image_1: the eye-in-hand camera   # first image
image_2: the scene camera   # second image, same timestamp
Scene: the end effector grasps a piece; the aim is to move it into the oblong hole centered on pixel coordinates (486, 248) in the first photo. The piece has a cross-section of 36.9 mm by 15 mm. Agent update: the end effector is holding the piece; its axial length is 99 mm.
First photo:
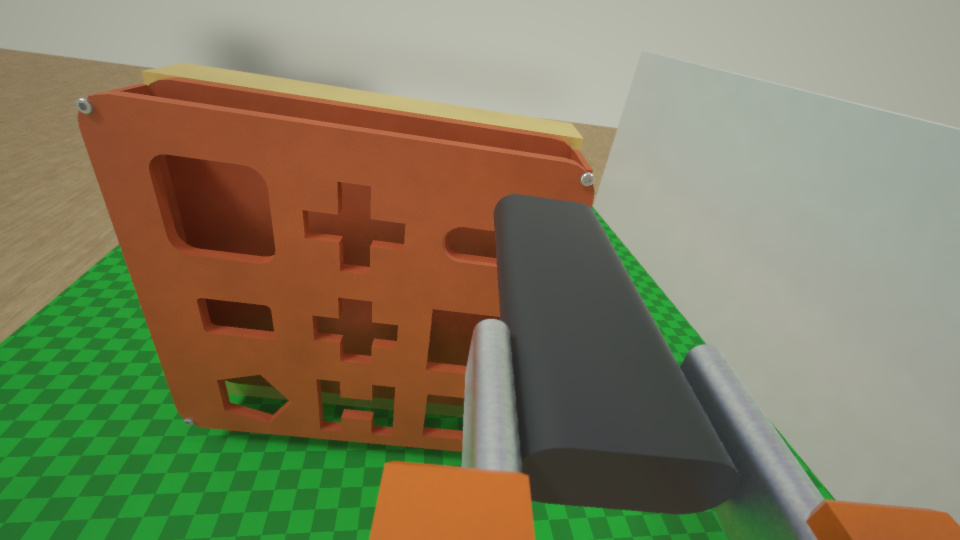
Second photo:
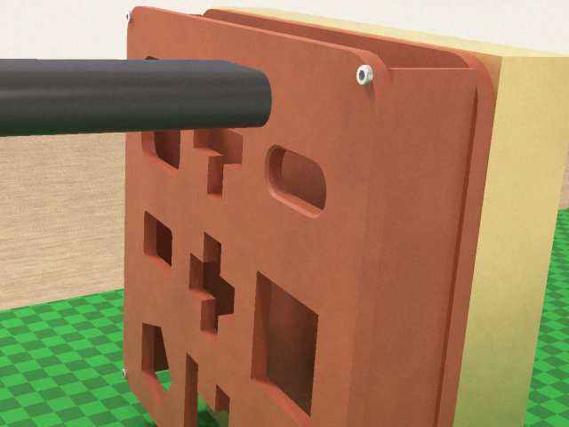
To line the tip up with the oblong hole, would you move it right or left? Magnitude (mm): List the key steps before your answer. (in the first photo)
Tip at (544, 218), oblong hole at (486, 248)
Gap along the axis ≈ 28.0 mm
Pushed straight in, it lands at (535, 189)
Its miss has a component of 57.0 px right
Scale that way ≈ 2.33 px/mm
Offset = 57.0 / 2.33 = 24.5 mm
Answer: left, 24.5 mm

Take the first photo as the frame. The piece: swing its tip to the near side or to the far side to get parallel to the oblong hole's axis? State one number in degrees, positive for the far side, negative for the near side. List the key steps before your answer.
If it were straight, the piece would be seen about 26° from end-on
It's seen about 26° from end-on
Its back end leans 26 - 26 = 0°
Answer: 0

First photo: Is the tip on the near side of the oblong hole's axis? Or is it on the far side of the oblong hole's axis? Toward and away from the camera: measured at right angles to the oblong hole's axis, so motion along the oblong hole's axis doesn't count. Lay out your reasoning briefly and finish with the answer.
The first photo: tip at (544, 218), oblong hole at (486, 248)
The second photo: tip at (240, 92), oblong hole at (293, 180)
Let g be the gap along the axis, d the offset away from the first photo's camera, and s the offset to the right in the first photo
s ≈ 24.4 mm
In the first photo it looks -10.2 mm out along the axis: 0.49 g + 0.87 d - 0.12 s = -10.2
In the second photo it looks 12.8 mm out along the axis: 0.87 g - 0.02 d - 0.49 s = 12.8
Solving: g = 27.9 mm, d = -24.1 mm
Answer: near side

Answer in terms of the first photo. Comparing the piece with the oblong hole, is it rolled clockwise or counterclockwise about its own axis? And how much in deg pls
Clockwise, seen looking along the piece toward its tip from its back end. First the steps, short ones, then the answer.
Across its tip, its midline runs from (494, 211) to (594, 224)
Matched to the oblong hole, that would run from (494, 211) to (594, 224)
So it's rolled about 0°
Answer: 0°
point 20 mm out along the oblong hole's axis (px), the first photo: (487, 272)
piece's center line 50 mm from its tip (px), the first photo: (570, 301)
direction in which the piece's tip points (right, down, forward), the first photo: [0.00, -0.53, 0.85]
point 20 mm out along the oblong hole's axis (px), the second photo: (236, 184)
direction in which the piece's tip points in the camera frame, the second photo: [0.87, -0.08, 0.48]
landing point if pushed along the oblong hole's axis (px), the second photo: (326, 91)
